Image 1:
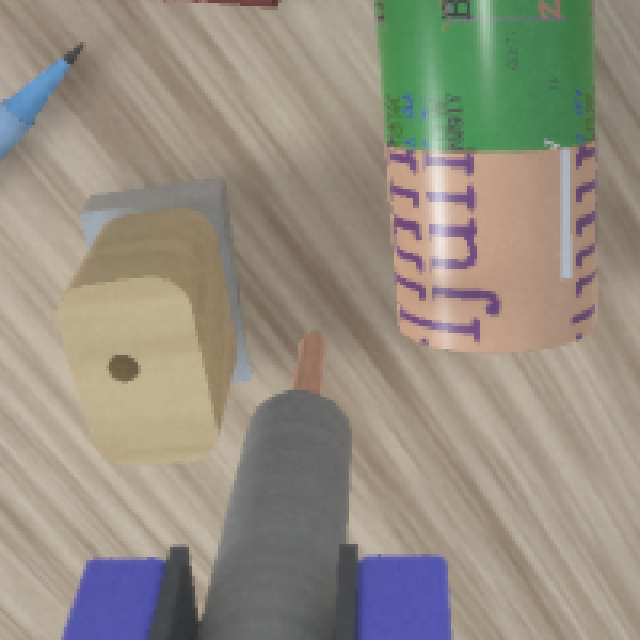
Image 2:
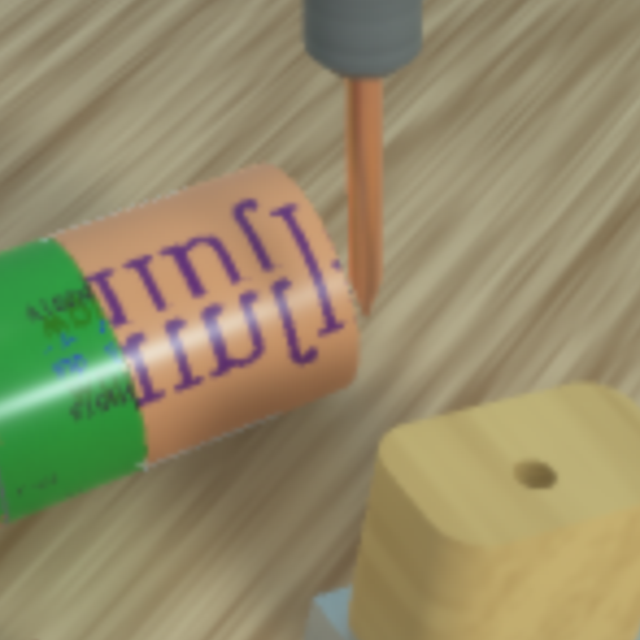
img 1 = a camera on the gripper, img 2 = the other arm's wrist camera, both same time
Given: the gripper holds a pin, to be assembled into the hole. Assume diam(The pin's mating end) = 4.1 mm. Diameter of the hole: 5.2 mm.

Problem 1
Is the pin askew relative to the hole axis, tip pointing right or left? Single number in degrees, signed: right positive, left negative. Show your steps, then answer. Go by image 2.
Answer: Tip at [366, 316]
30 mm back along its center line: [363, 101]
If it were straight, that would be at [403, 96]
The difference has a component of 37.3 px left
At about 9.06 px/mm, that's 37.3 / 9.06 = 4.1 mm
Its tail end leans asin(4.1 / 30) = 8° that way, so its tip points right
So: 8
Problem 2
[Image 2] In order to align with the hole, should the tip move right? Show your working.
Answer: Tip at [366, 316], hole at [534, 474]
Gap along the axis ≈ 1.3 mm
Pushed straight in, it lands at [364, 324]
Its miss has a component of 197.9 px left
Scale that way ≈ 8.42 px/mm
Offset = 197.9 / 8.42 = 23.5 mm
So: Yes
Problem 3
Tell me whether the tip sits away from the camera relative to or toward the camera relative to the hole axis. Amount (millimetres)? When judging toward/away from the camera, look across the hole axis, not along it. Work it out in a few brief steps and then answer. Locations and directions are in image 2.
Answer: Image 2: tip at [366, 316], hole at [534, 474]
Image 1: tip at [316, 330], hole at [123, 368]
Let g be the gap along the axis, d the offset away from image 2's camera, and s the offset to the right in image 2
s ≈ -23.5 mm
In image 2 it looks 13.5 mm out along the axis: 0.78 g + 0.62 d + 0.05 s = 13.5
In image 1 it looks 24.9 mm across the axis (right is positive): 0.99 d - 0.13 s = 24.9
Solving: g = 1.3 mm, d = 22.1 mm
So: 22.1 mm away
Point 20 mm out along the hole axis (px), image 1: [95, 440]
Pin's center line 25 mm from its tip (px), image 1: [305, 396]
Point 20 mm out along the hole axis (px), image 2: [572, 333]
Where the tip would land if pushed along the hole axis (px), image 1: [316, 326]
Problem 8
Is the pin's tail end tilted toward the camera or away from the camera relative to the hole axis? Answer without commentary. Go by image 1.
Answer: Toward
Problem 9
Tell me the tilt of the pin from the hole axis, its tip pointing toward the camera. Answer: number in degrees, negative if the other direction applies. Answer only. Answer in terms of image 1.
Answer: -9
